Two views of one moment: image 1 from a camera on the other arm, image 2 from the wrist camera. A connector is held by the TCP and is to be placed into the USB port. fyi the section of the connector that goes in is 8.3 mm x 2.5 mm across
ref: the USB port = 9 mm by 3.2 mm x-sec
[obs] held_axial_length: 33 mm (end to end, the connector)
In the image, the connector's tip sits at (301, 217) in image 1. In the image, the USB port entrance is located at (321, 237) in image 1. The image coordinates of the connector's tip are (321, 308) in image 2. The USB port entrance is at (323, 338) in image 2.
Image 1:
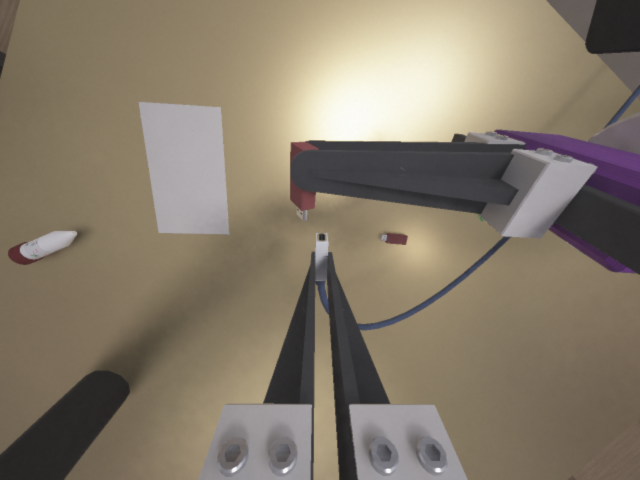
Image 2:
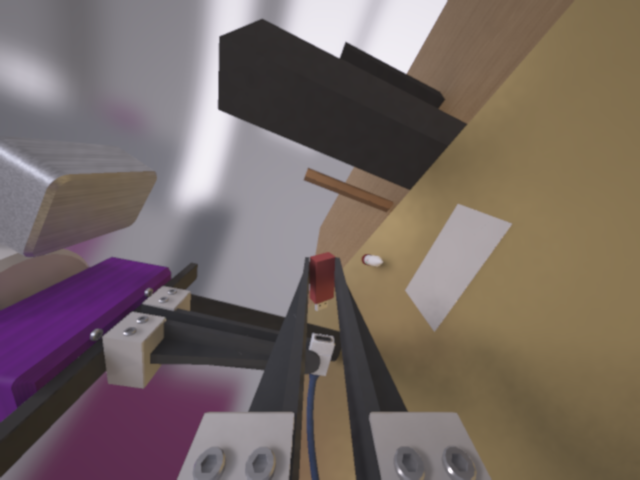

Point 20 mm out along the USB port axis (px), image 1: (323, 200)
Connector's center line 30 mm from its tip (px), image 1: (303, 154)
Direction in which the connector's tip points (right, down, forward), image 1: [-0.08, 0.81, 0.58]
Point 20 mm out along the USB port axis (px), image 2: (331, 309)
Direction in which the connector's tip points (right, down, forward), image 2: [-0.02, 0.92, 0.39]
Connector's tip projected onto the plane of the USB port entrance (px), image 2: (317, 324)
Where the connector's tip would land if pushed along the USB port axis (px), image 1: (301, 239)

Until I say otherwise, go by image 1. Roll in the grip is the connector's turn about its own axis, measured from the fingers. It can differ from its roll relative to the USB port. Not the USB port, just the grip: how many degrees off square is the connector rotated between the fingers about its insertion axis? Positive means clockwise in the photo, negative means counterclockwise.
-30°

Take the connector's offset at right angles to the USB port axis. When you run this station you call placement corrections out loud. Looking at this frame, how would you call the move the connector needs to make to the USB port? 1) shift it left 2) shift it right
2

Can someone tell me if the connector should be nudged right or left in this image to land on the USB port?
It should be nudged right.

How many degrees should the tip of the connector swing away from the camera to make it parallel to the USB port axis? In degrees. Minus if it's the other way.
-10

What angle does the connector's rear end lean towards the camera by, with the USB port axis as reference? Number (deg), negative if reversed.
10

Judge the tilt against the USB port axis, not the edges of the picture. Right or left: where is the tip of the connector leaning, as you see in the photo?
left

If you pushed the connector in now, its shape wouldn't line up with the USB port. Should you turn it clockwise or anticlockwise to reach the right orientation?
Turn it clockwise.

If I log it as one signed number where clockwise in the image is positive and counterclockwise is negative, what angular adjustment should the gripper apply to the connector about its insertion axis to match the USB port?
30°

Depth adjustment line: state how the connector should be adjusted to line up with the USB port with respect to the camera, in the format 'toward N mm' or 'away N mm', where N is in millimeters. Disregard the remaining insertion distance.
away 3 mm

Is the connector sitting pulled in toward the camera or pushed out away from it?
Pulled in toward the camera, 3 mm.

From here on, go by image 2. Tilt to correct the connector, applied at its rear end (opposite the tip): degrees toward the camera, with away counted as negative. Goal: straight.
-5°
